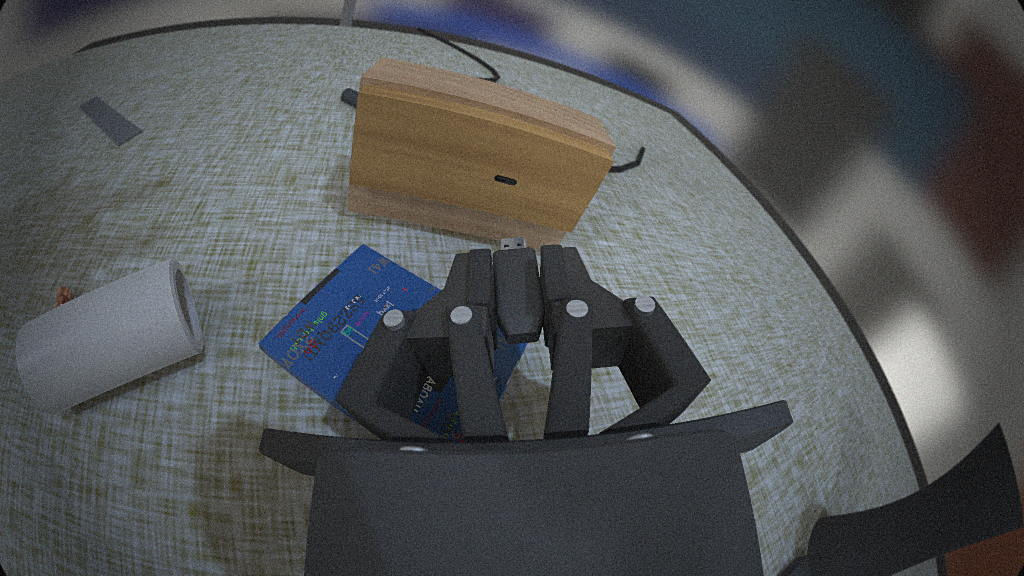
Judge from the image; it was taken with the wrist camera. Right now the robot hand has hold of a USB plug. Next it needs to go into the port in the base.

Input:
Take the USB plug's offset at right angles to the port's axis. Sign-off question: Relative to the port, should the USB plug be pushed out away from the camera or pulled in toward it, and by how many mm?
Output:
Out away from the camera, 0.8 mm
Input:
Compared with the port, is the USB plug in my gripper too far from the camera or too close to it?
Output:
It's too close to the camera.
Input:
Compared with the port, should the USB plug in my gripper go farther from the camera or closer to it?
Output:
It should go farther from the camera.
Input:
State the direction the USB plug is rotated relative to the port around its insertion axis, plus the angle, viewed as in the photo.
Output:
counterclockwise, 22°
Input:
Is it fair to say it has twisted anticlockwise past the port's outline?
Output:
Yes
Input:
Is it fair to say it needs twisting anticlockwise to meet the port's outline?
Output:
No
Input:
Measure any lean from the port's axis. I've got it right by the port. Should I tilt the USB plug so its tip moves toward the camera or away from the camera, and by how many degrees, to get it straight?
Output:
Tip away from the camera, 2°
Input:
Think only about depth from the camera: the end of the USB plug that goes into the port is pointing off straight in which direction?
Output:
Toward the camera
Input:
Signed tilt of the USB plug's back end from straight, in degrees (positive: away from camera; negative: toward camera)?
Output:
+2°
